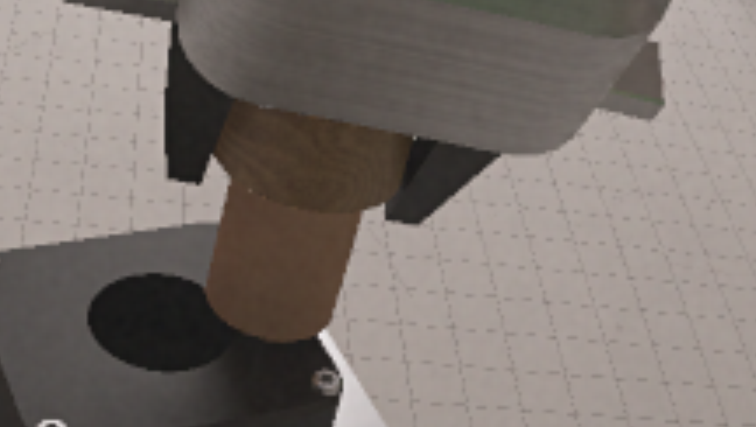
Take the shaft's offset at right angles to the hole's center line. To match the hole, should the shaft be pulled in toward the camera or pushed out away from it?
Pulled in
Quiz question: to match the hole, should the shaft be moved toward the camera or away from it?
Toward it
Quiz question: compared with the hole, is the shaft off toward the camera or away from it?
Away from it
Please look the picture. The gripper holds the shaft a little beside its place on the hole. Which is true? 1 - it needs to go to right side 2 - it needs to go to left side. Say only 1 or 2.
2
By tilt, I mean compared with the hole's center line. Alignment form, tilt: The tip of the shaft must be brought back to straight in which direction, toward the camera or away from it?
The tip must be brought back 4° away from the camera.
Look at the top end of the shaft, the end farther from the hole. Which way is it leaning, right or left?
Right
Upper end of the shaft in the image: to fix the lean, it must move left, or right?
left
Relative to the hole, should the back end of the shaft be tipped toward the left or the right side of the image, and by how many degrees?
Toward the left side, 3 degrees
